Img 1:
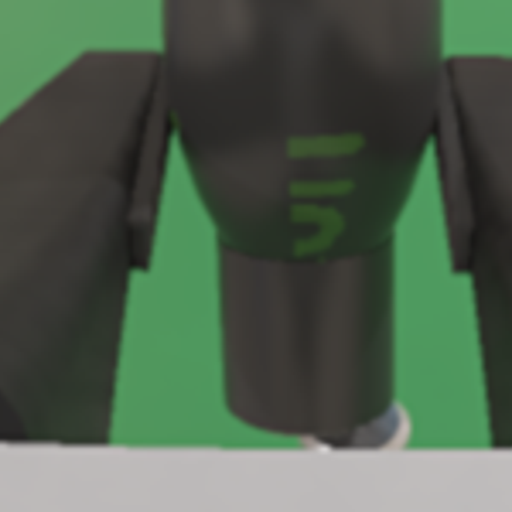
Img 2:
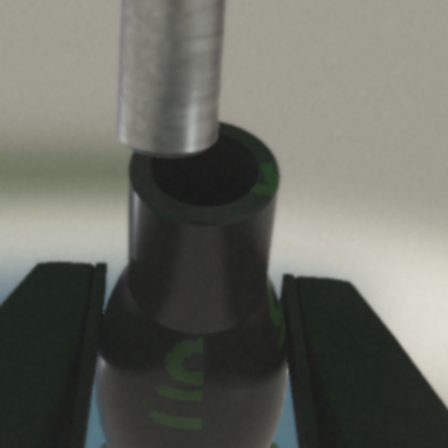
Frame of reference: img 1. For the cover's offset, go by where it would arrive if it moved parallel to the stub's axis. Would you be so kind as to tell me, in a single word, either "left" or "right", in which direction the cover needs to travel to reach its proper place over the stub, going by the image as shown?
right
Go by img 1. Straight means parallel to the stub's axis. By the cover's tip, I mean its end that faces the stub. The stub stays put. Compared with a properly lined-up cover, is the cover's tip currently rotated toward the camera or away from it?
The tip is rotated 20° toward the camera.
